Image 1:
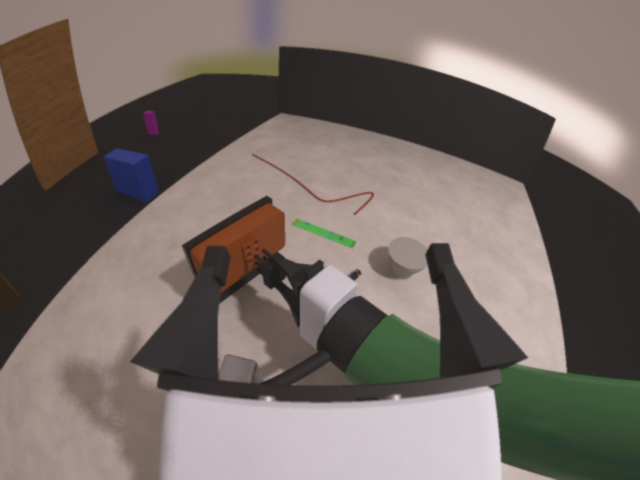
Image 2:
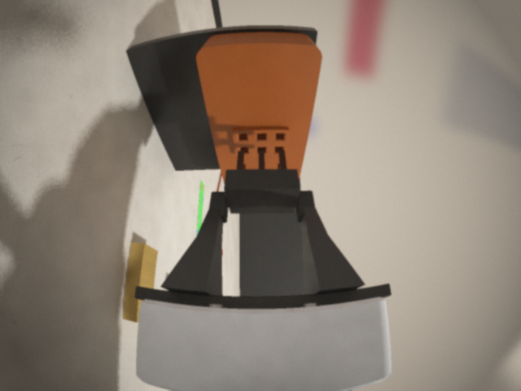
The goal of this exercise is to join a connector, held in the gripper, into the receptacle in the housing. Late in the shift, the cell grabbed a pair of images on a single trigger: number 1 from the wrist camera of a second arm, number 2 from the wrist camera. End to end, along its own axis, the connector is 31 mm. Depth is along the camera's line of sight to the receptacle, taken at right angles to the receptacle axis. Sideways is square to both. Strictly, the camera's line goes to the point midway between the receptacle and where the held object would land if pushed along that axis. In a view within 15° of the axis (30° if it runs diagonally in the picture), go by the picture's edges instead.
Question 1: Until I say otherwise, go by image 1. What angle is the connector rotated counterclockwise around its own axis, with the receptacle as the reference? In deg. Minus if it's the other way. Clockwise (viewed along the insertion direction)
0
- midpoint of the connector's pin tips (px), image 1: (259, 259)
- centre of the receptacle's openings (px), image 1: (252, 252)
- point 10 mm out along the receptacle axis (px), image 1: (258, 257)
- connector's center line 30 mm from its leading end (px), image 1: (277, 273)
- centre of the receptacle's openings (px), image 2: (261, 144)
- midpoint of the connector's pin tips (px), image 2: (261, 159)
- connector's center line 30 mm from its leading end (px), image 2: (262, 200)
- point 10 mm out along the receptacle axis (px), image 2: (261, 154)
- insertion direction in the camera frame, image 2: [-0.01, -0.84, 0.54]
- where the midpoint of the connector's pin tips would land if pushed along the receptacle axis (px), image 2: (261, 143)
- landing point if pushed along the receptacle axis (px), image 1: (252, 253)

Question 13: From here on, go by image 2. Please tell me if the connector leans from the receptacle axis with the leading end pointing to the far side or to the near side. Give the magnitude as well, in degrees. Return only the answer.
0°
